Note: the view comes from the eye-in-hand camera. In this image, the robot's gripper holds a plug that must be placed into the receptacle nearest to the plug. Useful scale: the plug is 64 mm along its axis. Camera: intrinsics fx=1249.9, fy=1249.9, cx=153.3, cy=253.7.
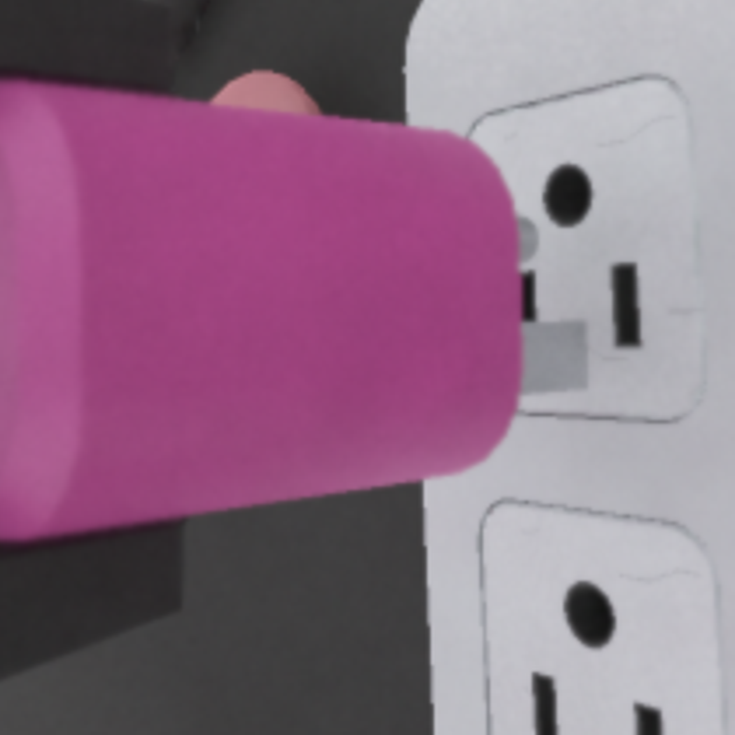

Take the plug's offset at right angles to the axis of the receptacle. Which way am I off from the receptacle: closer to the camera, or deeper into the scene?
Deeper into the scene.
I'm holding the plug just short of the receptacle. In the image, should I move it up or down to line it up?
up
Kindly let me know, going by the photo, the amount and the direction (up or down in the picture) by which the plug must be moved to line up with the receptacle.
Up, 4.4 mm
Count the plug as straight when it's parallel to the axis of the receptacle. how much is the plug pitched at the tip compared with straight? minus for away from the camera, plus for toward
-9°
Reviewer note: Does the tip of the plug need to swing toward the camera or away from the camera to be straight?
The tip needs to swing 9° toward the camera.
